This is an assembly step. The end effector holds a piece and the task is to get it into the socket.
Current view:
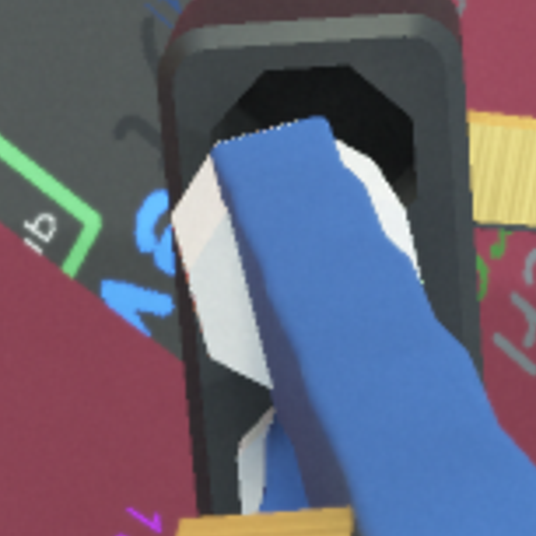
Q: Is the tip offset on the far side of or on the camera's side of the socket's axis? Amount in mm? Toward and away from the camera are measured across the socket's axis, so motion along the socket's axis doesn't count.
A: Far side, 2.9 mm
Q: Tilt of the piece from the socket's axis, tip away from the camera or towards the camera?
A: Away
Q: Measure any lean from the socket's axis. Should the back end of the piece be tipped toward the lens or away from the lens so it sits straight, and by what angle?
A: Away from the lens, 3°
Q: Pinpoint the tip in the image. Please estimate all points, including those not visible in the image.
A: (280, 224)
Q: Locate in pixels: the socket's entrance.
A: (314, 164)
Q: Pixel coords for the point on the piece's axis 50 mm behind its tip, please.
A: (393, 470)
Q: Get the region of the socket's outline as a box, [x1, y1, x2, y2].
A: [211, 65, 416, 262]
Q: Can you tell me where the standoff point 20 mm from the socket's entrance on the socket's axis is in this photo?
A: (303, 241)
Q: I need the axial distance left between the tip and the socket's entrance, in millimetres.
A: 8.6 mm
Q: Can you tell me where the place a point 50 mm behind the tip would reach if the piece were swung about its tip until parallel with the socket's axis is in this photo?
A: (233, 488)
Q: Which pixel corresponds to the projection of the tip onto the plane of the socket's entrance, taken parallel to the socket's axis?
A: (286, 192)
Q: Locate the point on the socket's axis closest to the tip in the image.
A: (309, 195)
